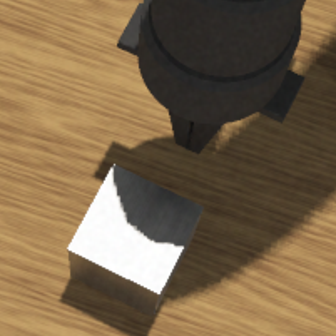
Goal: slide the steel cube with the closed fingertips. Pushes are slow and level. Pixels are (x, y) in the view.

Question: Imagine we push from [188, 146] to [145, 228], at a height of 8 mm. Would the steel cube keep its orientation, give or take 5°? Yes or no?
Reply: Yes
